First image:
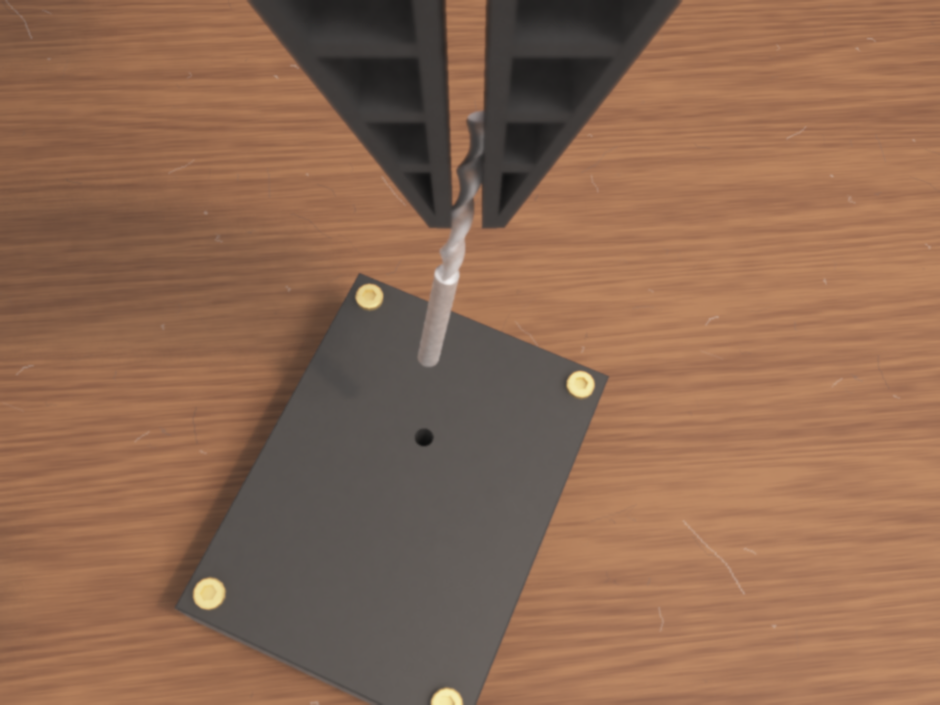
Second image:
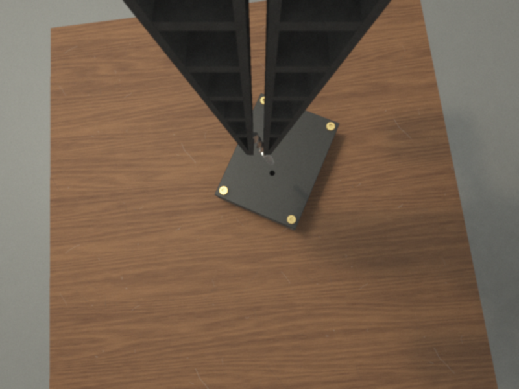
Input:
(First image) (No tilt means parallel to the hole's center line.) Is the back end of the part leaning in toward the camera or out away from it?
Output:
away
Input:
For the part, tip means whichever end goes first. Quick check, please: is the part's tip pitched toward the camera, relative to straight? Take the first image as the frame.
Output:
Yes
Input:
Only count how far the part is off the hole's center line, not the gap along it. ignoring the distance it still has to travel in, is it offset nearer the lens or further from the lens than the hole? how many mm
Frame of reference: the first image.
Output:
further from the lens, 2.1 mm
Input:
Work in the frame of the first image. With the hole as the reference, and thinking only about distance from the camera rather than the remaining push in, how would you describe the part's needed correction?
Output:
Closer to the camera
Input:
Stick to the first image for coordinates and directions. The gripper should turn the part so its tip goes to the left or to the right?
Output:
So the tip goes to the right.
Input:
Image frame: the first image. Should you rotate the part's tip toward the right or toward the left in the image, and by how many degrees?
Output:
Toward the right, 6°
